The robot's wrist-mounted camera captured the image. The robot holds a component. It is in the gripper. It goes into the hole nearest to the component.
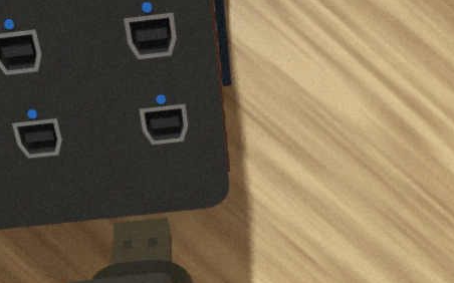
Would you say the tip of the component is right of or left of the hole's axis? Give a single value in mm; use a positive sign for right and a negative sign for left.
0.0
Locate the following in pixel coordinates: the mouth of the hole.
(151, 36)
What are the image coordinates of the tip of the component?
(144, 238)
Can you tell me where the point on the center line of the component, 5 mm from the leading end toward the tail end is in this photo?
(143, 259)
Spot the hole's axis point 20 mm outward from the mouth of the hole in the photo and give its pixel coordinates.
(149, 84)
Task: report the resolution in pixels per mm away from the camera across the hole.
4.4
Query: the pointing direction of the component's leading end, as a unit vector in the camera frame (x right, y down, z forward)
[0.01, -0.63, 0.77]
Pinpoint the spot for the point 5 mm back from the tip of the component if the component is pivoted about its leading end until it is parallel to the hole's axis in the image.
(143, 259)
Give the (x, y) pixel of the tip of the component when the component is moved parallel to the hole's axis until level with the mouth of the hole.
(151, 36)
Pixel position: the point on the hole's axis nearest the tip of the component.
(144, 239)
